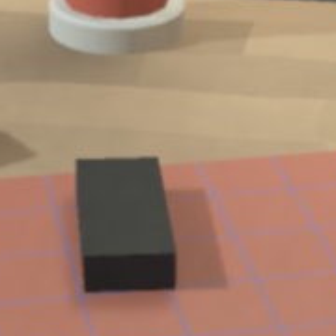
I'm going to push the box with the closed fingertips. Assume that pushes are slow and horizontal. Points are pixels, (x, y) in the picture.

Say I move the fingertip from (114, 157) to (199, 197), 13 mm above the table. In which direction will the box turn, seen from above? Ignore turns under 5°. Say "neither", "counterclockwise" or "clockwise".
clockwise

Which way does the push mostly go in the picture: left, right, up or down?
right
